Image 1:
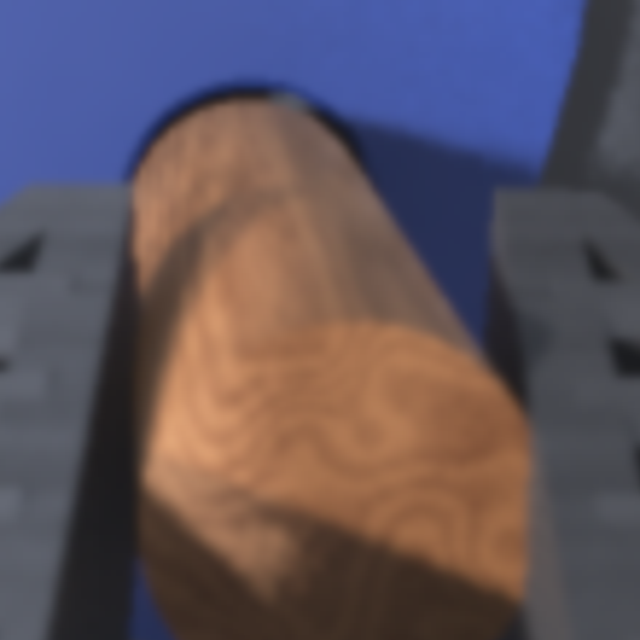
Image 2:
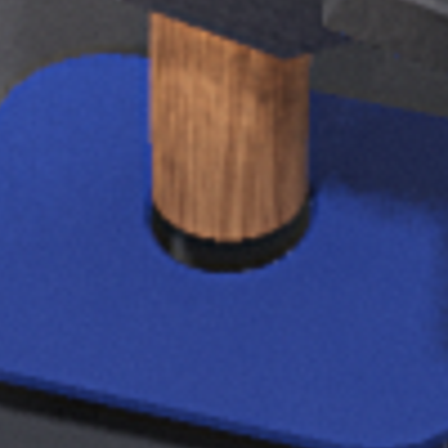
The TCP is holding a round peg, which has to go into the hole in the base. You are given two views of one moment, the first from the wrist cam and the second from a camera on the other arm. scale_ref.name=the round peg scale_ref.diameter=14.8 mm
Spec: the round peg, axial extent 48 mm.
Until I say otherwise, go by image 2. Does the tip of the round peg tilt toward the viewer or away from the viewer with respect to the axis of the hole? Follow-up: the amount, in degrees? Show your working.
Tip at [229, 185]
10 mm back along its center line: [230, 106]
If it were straight, that would be at [225, 111]
The difference has a component of 5.1 px away from the viewer
At about 7.54 px/mm, that's 5.1 / 7.54 = 0.7 mm
Its tail end leans asin(0.7 / 10) = 4° that way, so its tip points toward the viewer
Final answer: 4° toward
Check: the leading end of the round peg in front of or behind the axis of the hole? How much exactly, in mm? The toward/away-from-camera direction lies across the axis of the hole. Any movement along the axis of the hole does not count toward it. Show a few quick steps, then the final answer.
Tip at [229, 185], hole at [230, 208]
Gap along the axis ≈ 3.3 mm
Pushed straight in, it lands at [230, 209]
Its miss has a component of 1.1 px toward the viewer
Scale that way ≈ 7.6 px/mm
Offset = 1.1 / 7.6 = 0.1 mm
Final answer: 0.1 mm in front
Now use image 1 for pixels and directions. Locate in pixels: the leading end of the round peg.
[248, 217]
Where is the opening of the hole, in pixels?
[250, 208]
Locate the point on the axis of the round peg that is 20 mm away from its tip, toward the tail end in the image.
[276, 305]
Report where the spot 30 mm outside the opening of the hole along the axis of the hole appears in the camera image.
[251, 320]
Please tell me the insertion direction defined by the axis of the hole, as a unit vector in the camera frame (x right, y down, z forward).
[-0.06, -0.09, 0.99]
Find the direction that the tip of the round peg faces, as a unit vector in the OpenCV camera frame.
[-0.13, -0.14, 0.98]
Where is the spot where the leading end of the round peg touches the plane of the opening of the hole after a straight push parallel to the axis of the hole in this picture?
[248, 208]
